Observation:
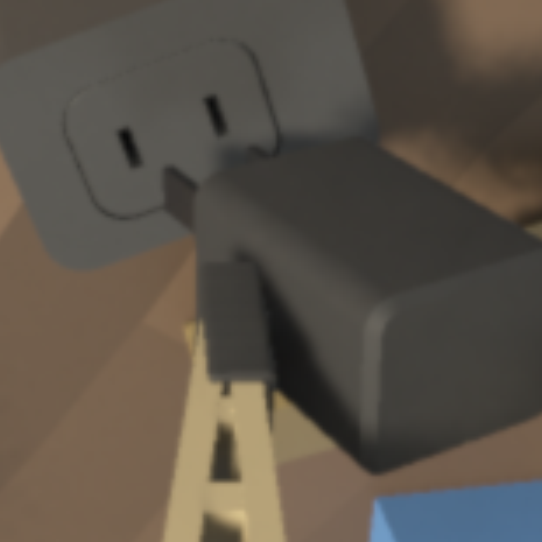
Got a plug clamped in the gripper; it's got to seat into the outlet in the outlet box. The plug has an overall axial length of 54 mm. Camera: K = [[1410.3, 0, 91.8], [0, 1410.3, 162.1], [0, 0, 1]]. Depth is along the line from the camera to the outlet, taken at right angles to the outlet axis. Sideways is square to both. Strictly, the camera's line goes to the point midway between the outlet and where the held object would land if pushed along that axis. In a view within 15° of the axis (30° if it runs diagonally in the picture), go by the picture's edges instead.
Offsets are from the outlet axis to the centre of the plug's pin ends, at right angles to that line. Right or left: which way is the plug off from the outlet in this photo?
It's off to the right.
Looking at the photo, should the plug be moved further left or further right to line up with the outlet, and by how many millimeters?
Further left, 2.3 mm
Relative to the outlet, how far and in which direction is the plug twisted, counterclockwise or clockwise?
It's twisted 18.2° clockwise.
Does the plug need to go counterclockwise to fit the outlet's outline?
Yes
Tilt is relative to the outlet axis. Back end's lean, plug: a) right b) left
a
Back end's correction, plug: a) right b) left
b
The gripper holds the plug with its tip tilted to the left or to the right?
The tip is tilted to the left.
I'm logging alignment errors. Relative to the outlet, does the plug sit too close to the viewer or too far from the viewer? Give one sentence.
It sits too far from the viewer.
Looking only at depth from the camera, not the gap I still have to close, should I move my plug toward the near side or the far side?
Toward the near side.
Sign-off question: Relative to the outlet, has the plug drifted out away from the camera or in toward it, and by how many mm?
Out away from the camera, 3.9 mm
